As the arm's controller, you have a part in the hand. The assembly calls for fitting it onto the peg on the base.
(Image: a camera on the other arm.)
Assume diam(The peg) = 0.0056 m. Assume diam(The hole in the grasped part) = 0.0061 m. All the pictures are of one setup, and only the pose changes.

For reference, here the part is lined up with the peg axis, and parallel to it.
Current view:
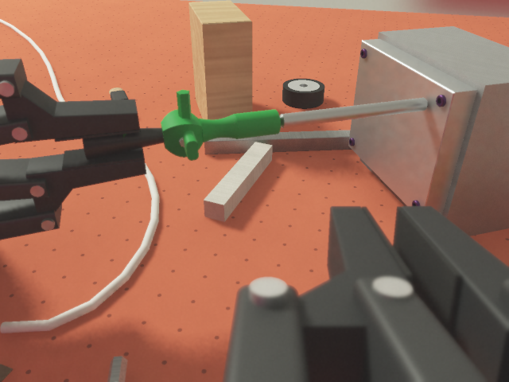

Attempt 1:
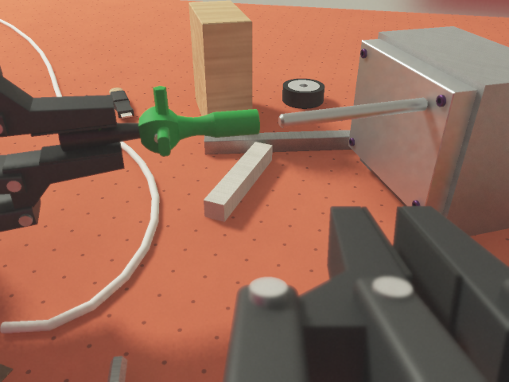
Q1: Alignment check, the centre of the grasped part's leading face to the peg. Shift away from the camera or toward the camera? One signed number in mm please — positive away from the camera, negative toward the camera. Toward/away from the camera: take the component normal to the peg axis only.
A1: 1.1

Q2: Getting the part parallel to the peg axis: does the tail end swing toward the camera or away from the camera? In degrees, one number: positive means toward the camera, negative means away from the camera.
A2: 5

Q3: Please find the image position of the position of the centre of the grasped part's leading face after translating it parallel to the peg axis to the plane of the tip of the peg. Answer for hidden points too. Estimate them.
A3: [280, 119]

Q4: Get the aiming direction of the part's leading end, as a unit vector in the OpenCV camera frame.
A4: [0.98, -0.10, 0.15]

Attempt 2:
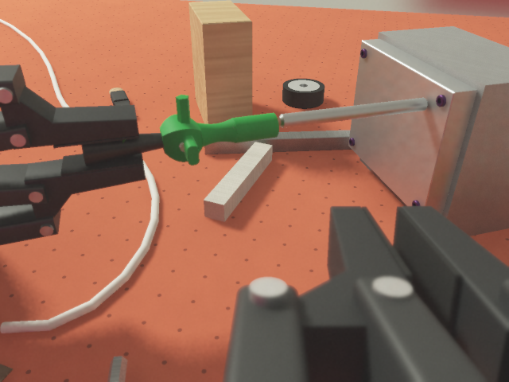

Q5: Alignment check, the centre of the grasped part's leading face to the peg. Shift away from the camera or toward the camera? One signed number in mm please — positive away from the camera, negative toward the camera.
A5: -1.0

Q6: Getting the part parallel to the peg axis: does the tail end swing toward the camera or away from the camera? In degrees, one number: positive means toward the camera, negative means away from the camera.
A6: -2

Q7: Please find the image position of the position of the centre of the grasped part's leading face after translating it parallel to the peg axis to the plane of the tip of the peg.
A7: [279, 124]

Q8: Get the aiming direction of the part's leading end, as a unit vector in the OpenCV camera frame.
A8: [0.95, -0.17, 0.26]

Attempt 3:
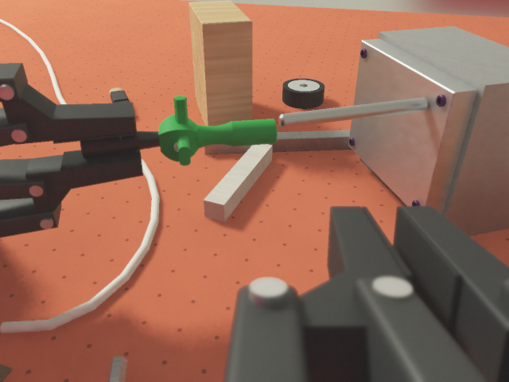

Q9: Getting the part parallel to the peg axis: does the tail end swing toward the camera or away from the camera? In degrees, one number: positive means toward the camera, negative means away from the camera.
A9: 5

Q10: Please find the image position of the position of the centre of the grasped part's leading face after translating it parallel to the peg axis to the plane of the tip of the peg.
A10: [280, 130]

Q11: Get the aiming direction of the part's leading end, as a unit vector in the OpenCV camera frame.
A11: [0.98, -0.09, 0.16]

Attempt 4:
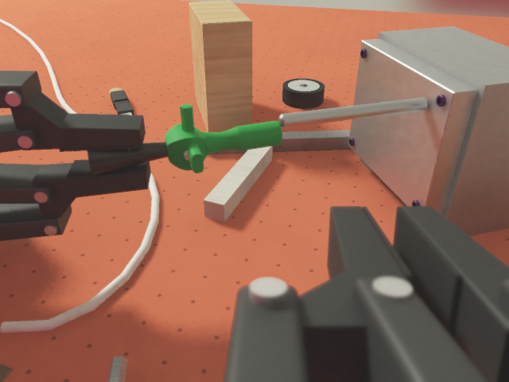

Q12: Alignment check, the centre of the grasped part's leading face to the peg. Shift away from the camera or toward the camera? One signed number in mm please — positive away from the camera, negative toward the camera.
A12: -2.3

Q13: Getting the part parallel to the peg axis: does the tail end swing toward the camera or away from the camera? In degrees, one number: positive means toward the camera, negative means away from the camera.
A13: -2

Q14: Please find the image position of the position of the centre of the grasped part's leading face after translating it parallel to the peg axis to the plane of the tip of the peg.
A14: [279, 132]

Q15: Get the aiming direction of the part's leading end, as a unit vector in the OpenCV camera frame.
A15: [0.95, -0.17, 0.26]

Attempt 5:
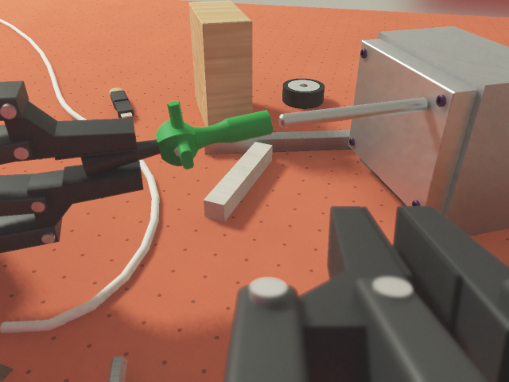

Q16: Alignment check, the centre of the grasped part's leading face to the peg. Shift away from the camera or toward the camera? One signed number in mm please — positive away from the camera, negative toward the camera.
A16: -3.7

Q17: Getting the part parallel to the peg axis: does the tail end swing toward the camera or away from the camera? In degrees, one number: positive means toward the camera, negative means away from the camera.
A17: 2

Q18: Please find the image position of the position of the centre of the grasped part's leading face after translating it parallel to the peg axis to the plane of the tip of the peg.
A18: [276, 121]

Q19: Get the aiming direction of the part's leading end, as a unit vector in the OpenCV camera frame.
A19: [0.95, -0.24, 0.19]
